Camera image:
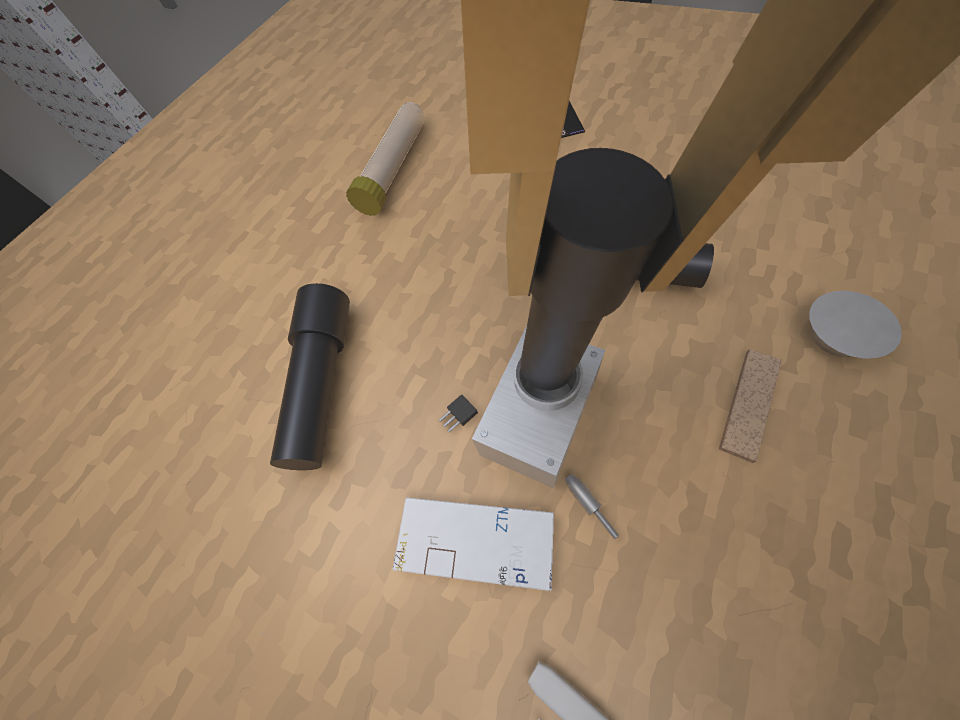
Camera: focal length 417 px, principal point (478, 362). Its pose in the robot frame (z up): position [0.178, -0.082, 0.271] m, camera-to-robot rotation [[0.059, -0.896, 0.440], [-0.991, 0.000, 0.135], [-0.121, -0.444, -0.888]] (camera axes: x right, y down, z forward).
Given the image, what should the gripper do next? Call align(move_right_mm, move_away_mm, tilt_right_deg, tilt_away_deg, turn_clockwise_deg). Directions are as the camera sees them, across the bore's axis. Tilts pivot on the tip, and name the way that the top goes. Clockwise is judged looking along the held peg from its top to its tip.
align(0.6, -3.0, -6, 3, 0)
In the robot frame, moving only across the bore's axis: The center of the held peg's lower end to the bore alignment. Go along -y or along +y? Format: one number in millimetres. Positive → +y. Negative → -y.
-0.4
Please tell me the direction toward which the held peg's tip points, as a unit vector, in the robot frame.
[0.06, 0.10, -0.99]
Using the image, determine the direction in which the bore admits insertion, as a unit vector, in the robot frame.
[0.00, 0.00, -1.00]
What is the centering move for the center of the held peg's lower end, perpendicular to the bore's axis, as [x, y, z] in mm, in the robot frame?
[-3.1, -0.4, 0.0]
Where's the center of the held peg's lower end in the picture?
(547, 364)
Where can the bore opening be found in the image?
(547, 372)
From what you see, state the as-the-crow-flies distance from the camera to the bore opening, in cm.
24.5 cm
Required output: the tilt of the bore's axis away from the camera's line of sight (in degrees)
25 degrees
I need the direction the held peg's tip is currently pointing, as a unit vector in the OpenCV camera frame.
[0.02, 0.38, 0.92]
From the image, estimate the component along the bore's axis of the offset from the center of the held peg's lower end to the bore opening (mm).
3.8 mm
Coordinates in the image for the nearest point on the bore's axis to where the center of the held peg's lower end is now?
(547, 369)
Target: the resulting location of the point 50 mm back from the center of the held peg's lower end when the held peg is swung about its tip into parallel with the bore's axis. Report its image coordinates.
(549, 318)
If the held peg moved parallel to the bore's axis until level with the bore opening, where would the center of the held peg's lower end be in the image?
(547, 367)
